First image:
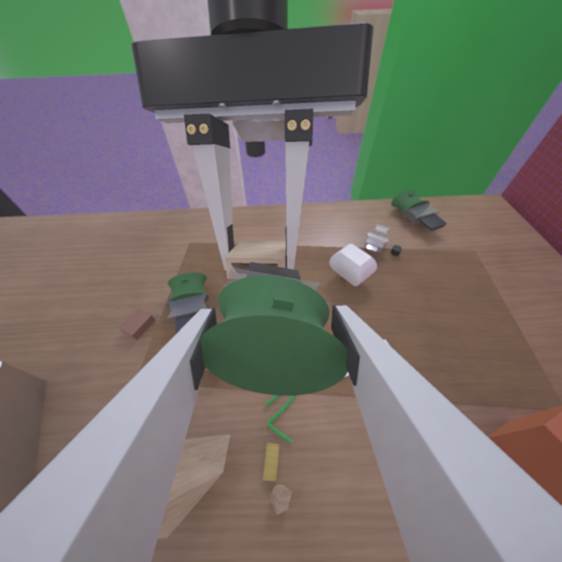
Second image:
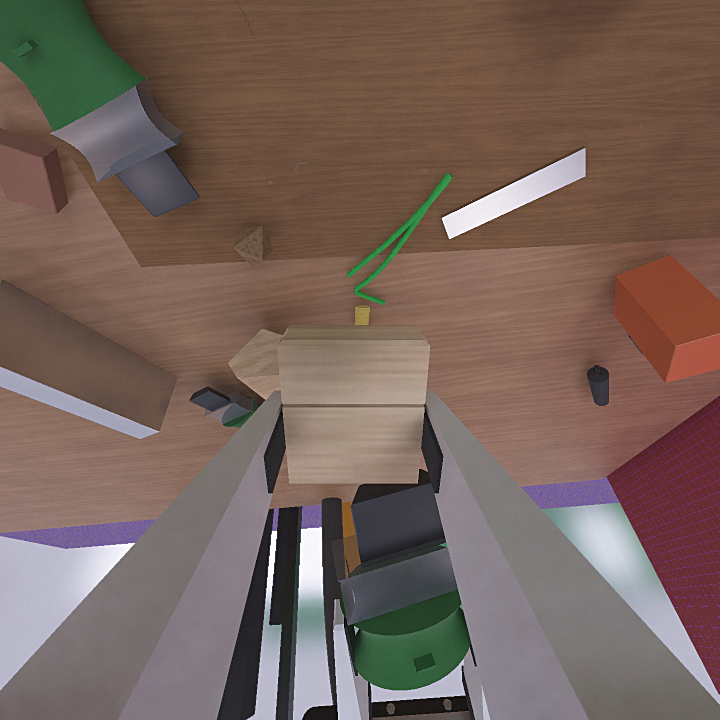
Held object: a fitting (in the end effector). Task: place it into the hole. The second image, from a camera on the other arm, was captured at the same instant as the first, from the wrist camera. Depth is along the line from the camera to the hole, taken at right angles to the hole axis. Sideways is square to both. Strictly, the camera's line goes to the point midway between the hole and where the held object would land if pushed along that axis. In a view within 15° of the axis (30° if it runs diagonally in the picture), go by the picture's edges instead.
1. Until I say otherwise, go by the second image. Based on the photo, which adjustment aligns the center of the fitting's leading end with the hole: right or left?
left

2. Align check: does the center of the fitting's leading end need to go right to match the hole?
no

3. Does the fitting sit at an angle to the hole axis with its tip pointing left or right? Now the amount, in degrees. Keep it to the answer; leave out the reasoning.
8° left

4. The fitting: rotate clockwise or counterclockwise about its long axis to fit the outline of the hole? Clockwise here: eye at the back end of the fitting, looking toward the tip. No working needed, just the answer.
counterclockwise
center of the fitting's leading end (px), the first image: (273, 271)
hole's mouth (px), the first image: (254, 268)
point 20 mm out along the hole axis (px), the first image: (248, 279)
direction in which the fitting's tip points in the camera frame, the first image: [-0.02, -0.36, 0.93]
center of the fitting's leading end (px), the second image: (394, 484)
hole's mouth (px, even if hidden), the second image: (353, 466)
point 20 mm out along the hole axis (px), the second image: (353, 508)
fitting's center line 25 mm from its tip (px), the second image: (399, 533)
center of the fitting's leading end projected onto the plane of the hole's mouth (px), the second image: (395, 468)
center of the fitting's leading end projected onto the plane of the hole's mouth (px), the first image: (274, 267)
